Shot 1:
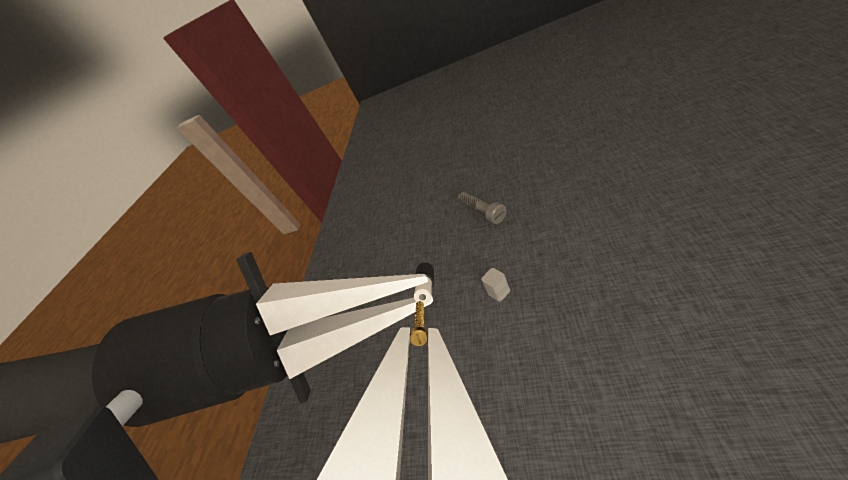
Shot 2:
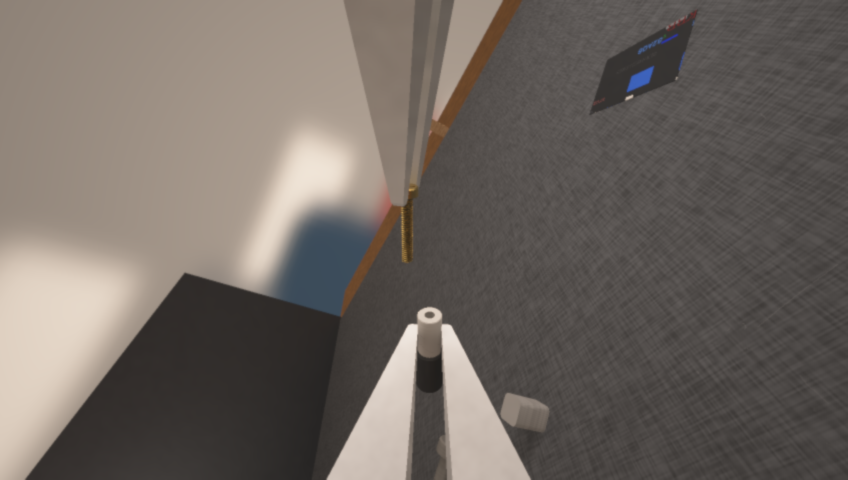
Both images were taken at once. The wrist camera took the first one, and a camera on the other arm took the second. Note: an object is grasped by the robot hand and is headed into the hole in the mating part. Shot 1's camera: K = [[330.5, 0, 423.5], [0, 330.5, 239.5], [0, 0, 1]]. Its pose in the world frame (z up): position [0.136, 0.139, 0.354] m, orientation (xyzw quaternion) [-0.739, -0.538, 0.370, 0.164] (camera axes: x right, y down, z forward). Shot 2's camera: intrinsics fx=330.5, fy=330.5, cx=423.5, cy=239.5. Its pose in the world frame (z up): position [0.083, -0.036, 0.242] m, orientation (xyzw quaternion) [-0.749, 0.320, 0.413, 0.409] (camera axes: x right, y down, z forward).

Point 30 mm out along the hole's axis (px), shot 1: (420, 320)
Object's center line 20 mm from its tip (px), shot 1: (419, 322)

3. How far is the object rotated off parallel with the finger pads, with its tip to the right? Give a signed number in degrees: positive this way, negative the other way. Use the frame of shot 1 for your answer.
0
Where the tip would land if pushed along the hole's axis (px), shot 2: (409, 311)
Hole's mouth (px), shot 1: (422, 297)

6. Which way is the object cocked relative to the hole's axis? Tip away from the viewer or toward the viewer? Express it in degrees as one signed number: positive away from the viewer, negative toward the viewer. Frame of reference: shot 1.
-1
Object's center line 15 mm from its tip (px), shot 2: (407, 230)
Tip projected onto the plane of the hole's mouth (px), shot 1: (422, 283)
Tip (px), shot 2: (407, 260)

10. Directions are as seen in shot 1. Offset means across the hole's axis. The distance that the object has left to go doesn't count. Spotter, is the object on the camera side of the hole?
Yes

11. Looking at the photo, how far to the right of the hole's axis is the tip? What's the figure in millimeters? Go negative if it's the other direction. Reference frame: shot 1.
-1

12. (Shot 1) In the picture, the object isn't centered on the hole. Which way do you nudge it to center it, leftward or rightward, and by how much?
Rightward, 1 mm
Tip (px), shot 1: (419, 304)

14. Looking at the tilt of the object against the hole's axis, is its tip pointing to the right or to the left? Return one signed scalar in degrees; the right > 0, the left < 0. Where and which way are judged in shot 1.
-2

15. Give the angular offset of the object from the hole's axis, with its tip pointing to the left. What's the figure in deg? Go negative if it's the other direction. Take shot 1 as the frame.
2
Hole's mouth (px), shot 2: (429, 314)

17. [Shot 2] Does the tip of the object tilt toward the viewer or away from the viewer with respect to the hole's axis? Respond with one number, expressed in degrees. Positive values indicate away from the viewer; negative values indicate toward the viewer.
-2
